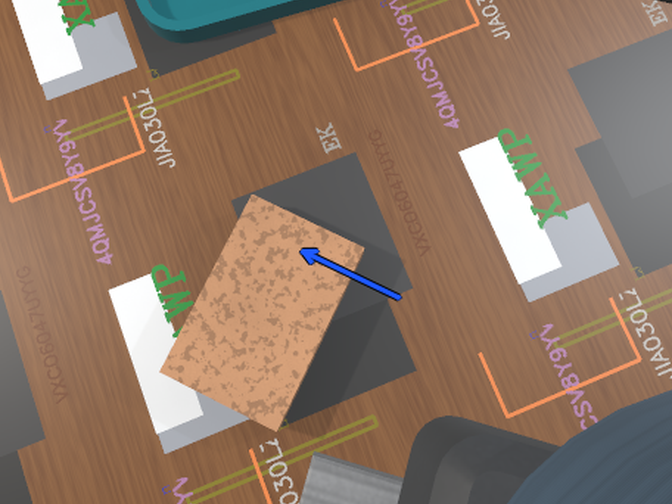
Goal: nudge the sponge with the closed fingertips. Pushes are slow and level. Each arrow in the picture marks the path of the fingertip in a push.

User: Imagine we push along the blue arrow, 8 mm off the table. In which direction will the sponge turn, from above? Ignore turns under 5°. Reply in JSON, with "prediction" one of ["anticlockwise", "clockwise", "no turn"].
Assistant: {"prediction": "anticlockwise"}
